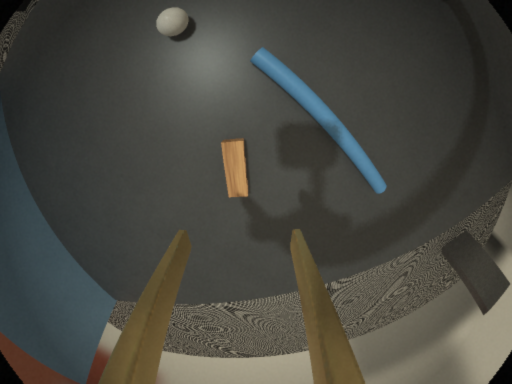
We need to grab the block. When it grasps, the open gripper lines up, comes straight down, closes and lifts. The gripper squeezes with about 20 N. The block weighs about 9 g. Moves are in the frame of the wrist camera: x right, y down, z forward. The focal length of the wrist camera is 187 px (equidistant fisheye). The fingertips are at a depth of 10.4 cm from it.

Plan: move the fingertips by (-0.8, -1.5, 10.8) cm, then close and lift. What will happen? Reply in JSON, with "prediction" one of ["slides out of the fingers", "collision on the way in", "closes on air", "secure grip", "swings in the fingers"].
{"prediction": "closes on air"}
